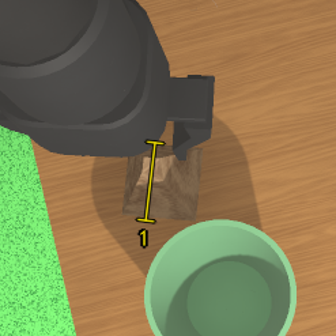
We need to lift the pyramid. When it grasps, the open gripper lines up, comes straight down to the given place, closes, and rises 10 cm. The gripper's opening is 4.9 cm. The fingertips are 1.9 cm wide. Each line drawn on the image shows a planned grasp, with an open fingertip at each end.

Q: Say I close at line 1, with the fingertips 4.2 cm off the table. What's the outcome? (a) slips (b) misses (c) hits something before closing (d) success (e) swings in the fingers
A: d
